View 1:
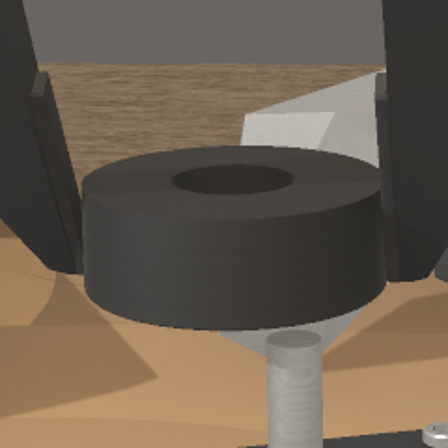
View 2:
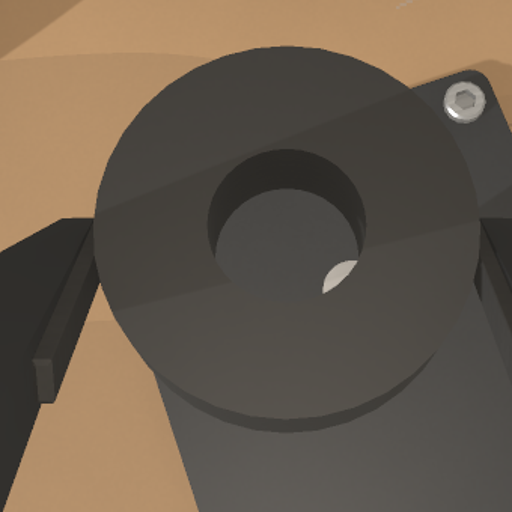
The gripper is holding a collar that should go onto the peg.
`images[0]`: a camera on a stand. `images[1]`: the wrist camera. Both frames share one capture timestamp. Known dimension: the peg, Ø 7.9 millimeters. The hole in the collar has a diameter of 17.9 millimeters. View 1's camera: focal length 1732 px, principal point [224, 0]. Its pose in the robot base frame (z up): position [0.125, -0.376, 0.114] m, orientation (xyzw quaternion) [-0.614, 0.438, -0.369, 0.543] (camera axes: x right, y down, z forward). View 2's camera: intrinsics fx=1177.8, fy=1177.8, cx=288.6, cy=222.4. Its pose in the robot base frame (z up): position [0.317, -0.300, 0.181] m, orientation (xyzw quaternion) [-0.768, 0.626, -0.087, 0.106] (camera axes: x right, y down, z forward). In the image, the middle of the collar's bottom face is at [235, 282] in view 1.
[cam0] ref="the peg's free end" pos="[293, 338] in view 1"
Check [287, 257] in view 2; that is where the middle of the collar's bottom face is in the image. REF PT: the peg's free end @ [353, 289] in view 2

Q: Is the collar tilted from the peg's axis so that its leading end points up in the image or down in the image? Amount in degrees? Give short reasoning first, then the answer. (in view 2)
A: Leading end at [287, 257]
10 mm back along its center line: [286, 236]
If it were straight, that would be at [286, 236]
The difference has a component of 0.0 px down in the image
At about 8.31 px/mm, that's 0.0 / 8.31 = 0.0 mm
Its top leans asin(0.0 / 10) = 0° that way
Answer: 0°
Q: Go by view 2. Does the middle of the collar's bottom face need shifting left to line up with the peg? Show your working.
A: Leading end at [287, 257], peg at [353, 289]
Gap along the axis ≈ 7.3 mm
Pushed straight on, it lands at [287, 270]
Its miss has a component of 66.2 px left
Scale that way ≈ 7.69 px/mm
Offset = 66.2 / 7.69 = 8.6 mm
Answer: No
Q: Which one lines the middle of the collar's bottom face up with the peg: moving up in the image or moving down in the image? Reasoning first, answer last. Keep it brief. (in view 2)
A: Leading end at [287, 257], peg at [353, 289]
Gap along the axis ≈ 7.3 mm
Pushed straight on, it lands at [287, 270]
Its miss has a component of 19.0 px up in the image
Scale that way ≈ 7.5 px/mm
Offset = 19.0 / 7.5 = 2.5 mm
Answer: Down
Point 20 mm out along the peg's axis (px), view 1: [291, 201]
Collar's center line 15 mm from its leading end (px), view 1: [233, 180]
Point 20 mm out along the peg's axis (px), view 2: [362, 251]
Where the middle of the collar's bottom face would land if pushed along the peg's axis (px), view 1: [236, 331]
